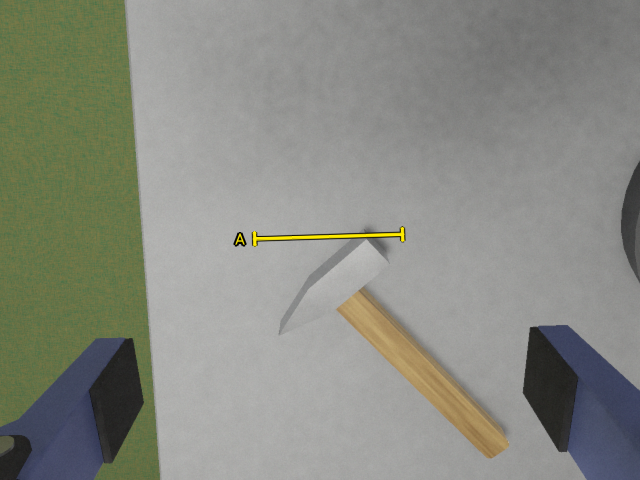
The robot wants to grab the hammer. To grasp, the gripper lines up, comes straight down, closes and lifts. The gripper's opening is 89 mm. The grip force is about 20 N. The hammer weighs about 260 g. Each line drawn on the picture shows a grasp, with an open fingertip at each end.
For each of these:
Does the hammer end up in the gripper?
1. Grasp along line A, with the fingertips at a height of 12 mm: No
